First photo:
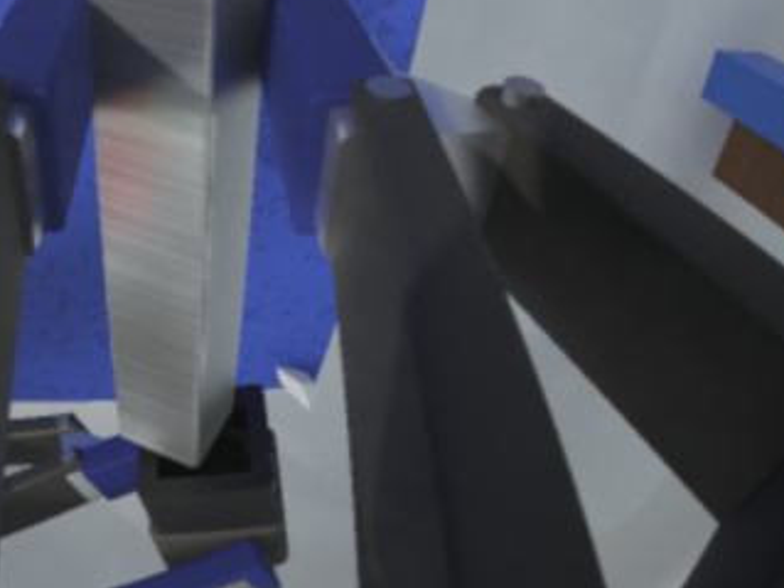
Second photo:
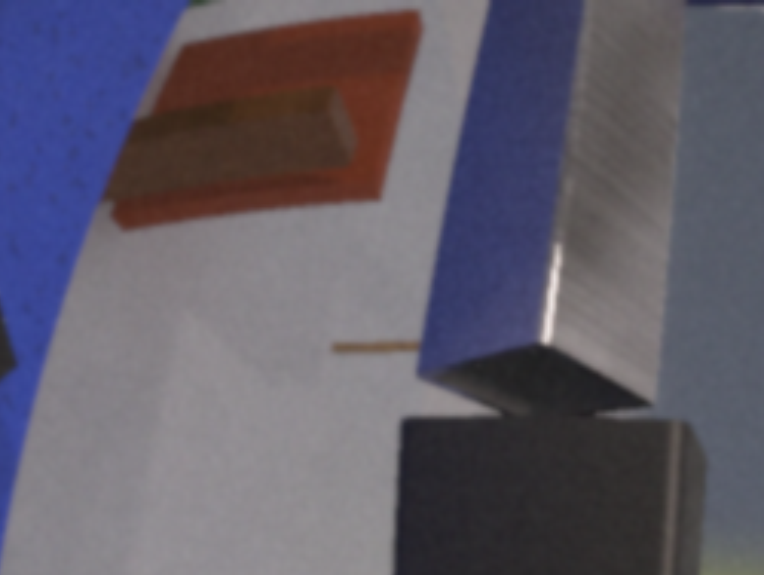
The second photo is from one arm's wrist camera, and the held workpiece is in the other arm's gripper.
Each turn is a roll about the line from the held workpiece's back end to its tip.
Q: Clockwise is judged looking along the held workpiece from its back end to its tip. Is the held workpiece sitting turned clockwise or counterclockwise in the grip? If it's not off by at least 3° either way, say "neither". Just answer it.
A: clockwise
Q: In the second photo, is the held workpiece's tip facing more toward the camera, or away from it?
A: toward
